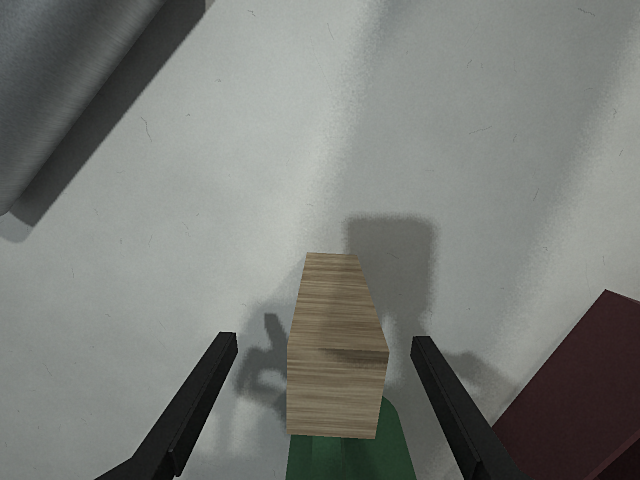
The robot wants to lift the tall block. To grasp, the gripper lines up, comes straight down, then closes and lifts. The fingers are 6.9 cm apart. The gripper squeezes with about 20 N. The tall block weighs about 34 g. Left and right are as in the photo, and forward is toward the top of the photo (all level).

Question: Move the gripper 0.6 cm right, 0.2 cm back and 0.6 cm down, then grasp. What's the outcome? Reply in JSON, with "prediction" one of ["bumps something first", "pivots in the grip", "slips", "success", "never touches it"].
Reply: {"prediction": "success"}

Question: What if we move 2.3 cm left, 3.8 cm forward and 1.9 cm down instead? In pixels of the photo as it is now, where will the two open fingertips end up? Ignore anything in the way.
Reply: (189, 237) and (351, 239)

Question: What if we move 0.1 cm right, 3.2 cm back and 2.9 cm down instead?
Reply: (263, 352) and (387, 354)

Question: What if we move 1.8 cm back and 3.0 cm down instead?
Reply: (260, 330) and (388, 332)

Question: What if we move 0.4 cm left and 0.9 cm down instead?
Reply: (235, 327) and (394, 330)
